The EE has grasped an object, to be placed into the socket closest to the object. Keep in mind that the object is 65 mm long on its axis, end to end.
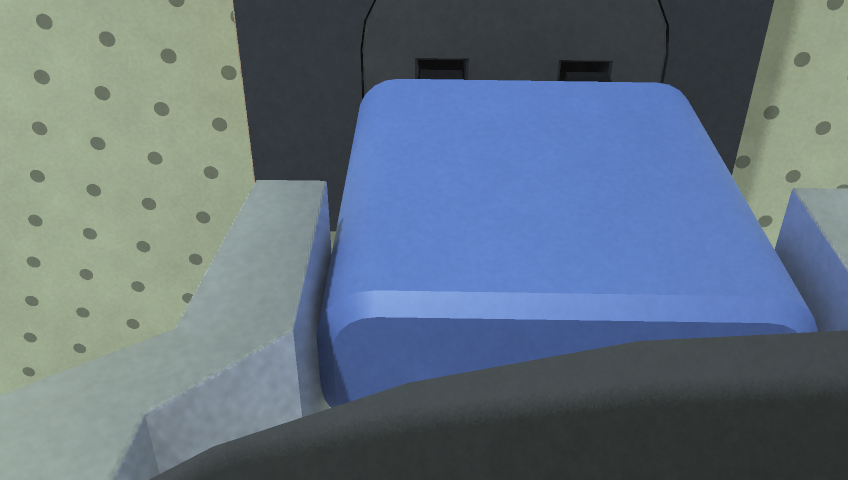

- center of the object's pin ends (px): (513, 82)
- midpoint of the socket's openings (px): (512, 77)
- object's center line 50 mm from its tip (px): (547, 277)
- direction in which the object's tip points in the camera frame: [0.01, -0.56, 0.83]
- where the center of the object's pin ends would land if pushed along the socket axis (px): (512, 77)
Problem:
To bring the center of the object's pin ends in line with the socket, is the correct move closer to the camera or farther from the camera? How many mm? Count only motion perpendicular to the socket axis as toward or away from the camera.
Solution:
farther, 0.1 mm
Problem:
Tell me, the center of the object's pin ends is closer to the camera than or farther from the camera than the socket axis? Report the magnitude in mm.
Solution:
closer, 0.1 mm
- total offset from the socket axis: 0.1 mm
